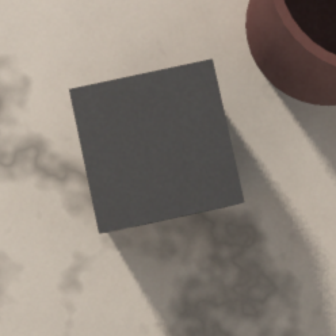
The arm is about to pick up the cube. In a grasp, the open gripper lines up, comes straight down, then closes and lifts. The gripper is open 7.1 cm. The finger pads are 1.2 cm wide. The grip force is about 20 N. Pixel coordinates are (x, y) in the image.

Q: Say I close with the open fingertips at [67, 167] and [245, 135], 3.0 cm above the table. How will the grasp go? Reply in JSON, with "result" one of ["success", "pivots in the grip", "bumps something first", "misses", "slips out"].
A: {"result": "success"}
